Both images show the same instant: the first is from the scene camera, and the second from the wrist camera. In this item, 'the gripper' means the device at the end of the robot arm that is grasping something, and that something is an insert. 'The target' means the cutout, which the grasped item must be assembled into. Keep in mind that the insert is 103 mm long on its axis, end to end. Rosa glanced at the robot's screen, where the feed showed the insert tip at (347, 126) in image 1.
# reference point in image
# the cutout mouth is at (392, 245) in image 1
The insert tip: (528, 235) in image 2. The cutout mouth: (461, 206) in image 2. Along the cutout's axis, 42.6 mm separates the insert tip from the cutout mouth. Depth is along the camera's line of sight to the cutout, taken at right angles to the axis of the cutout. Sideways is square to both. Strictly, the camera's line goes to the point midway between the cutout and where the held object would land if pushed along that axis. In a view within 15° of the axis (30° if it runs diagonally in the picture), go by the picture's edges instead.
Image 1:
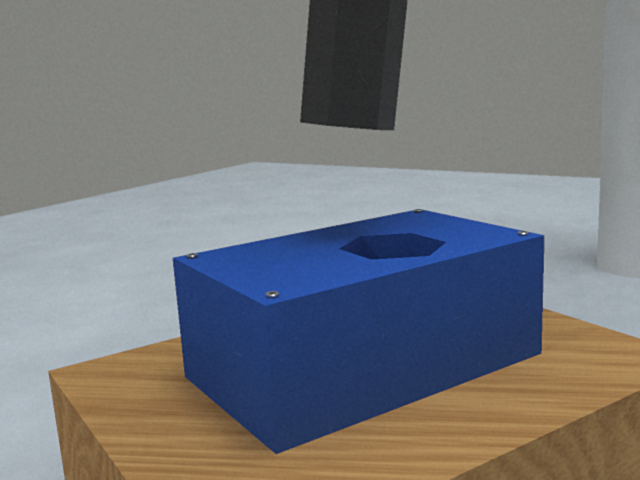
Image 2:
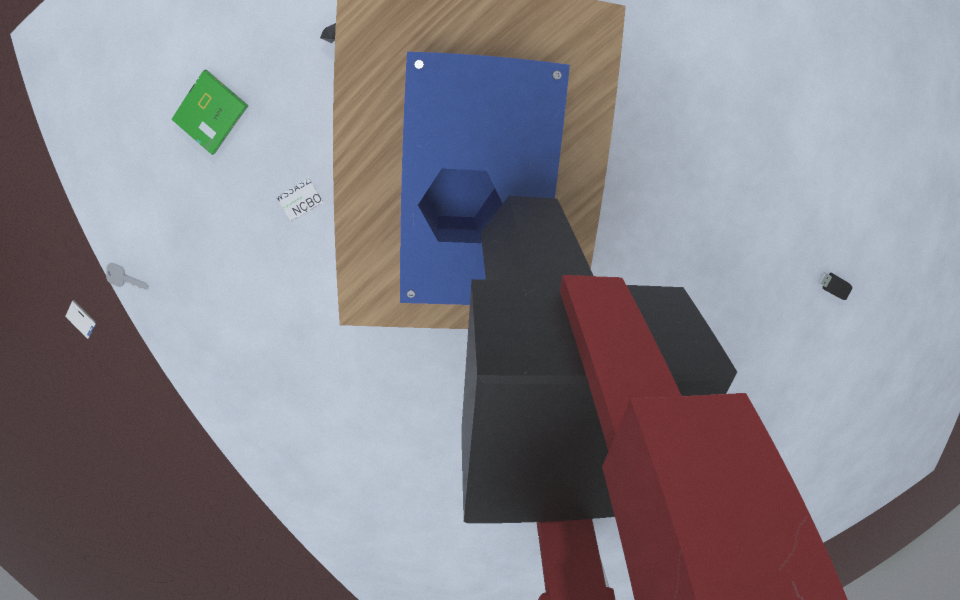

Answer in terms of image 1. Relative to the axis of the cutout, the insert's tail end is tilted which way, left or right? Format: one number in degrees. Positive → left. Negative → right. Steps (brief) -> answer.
Tip at (347, 126)
30 mm back along its center line: (354, 44)
If it were straight, that would be at (343, 44)
The difference has a component of 10.7 px right
At about 2.71 px/mm, that's 10.7 / 2.71 = 3.9 mm
Its tail end leans asin(3.9 / 30) = 7° that way, so its tip points left
Answer: -7
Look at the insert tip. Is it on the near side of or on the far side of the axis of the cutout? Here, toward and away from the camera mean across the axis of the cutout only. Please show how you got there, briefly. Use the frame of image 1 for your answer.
Image 1: tip at (347, 126), cutout at (392, 245)
Image 2: tip at (528, 235), cutout at (461, 206)
Let g be the gap along the axis, d the offset away from image 1's camera, and s the offset to the right in image 1
s ≈ -15.3 mm
In image 1 it looks 45.4 mm out along the axis: 0.97 g + 0.25 d + 0.01 s = 45.4
In image 2 it looks 14.8 mm out along the axis: 0.27 g + 0.74 d + 0.62 s = 14.8
Solving: g = 42.5 mm, d = 17.3 mm
Answer: far side
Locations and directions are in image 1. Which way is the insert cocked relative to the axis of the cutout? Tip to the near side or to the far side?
near side
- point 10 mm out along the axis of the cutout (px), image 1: (391, 218)
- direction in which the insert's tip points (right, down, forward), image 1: [-0.09, 0.98, 0.18]
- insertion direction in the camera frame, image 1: [0.05, 0.97, 0.24]
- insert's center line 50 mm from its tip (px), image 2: (550, 314)
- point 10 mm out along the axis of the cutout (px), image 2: (462, 212)
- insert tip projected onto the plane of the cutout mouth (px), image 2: (511, 205)
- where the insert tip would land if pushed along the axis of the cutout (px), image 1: (351, 235)
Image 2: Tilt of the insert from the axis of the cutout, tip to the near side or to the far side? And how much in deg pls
near side, 7°
